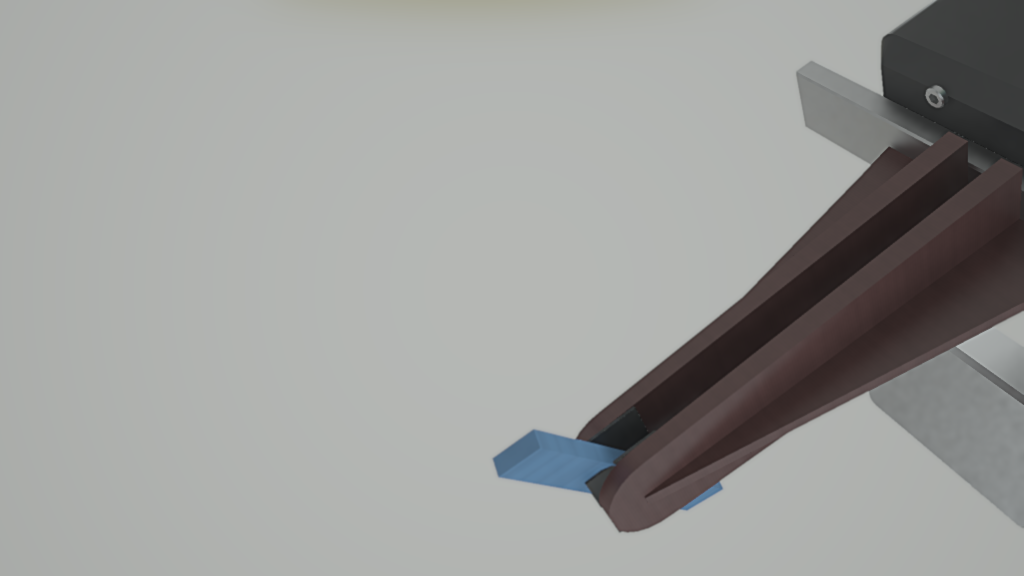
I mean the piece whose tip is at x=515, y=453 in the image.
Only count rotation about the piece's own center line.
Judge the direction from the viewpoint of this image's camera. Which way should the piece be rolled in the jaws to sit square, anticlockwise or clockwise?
Anticlockwise

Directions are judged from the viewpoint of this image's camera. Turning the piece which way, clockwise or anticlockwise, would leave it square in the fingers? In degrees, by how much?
18.2 deg anticlockwise

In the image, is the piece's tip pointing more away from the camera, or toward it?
Toward
